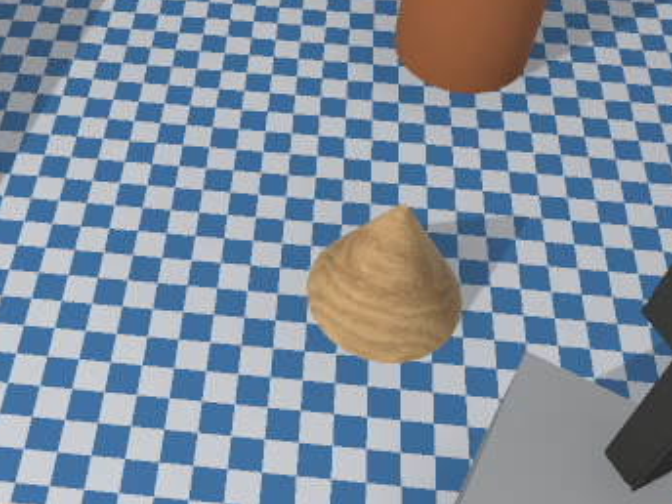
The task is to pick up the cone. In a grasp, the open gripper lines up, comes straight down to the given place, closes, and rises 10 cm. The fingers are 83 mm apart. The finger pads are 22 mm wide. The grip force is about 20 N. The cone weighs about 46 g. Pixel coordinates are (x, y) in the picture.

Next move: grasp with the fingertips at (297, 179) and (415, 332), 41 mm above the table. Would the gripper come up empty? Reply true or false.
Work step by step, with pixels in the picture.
Way in: clear.
The fingers overlap it by 11 mm from their tips.
They meet a corner or a slope.
That's too steep for friction to hold.
Answer: true
